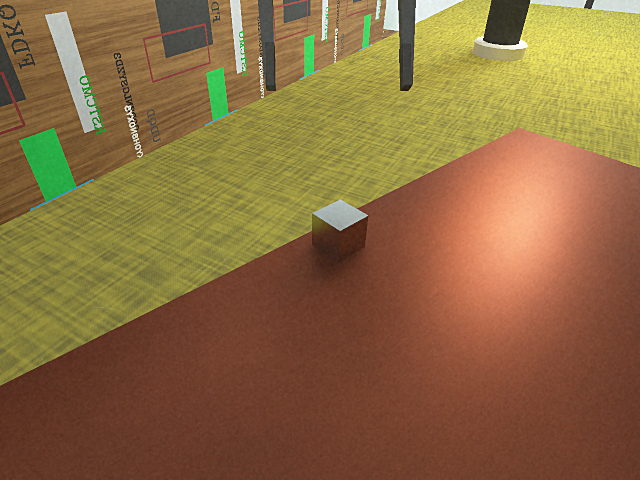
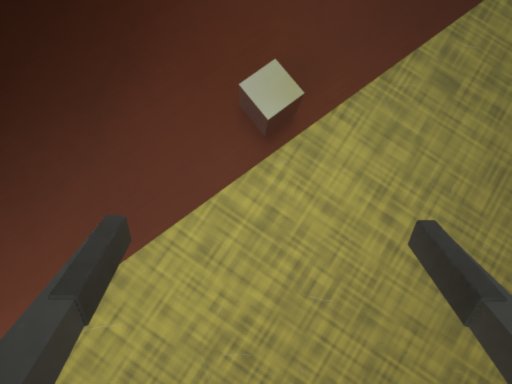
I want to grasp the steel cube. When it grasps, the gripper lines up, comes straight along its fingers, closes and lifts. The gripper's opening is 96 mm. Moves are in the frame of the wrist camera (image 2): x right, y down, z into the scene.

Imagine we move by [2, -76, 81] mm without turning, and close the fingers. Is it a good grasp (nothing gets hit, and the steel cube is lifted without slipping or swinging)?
Yes

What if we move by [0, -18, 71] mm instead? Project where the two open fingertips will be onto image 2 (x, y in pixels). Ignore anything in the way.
[182, 181] and [347, 185]

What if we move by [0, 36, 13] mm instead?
[143, 319] and [394, 320]

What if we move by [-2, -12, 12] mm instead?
[138, 191] and [390, 196]

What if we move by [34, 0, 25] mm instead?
[235, 221] and [458, 224]

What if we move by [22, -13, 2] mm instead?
[196, 190] and [470, 195]

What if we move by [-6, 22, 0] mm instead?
[111, 294] and [394, 295]
